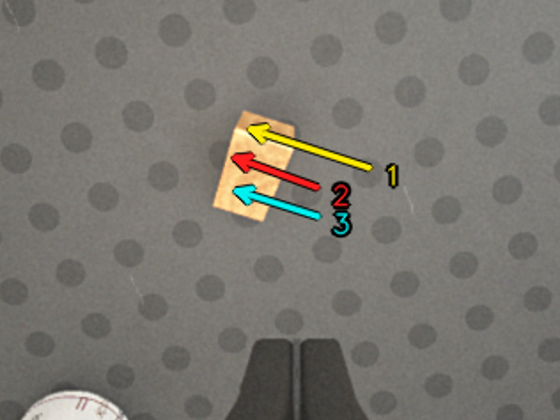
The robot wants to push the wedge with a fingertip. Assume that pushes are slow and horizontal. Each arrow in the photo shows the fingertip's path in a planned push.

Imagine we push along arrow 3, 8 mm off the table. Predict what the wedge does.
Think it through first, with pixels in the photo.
The push goes from [317, 216] to [237, 190].
In the photo, it goes mostly left.
The center of mass is at [256, 160]. Projected to the push's height, it's at [257, 156].
The push's line passes below the center of mass.
Pushing left, below the center of mass, turns it clockwise.
Answer: It slides, and turns clockwise by about 45° (seen from above).
